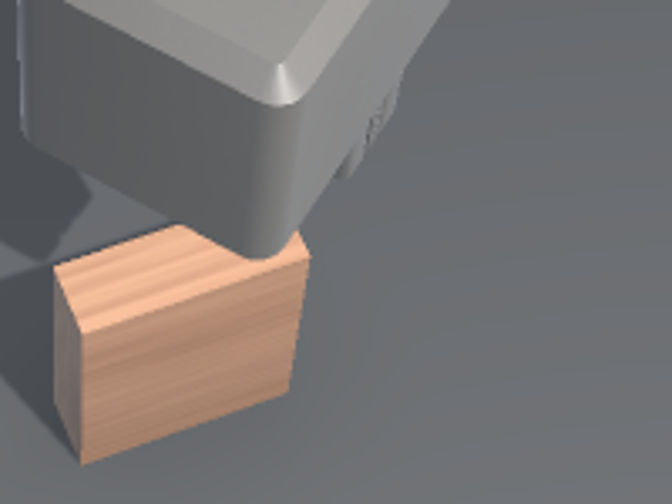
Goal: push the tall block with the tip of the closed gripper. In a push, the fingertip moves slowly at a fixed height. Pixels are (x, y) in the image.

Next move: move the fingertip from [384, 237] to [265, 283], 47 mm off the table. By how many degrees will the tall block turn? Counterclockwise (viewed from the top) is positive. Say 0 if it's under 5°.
0
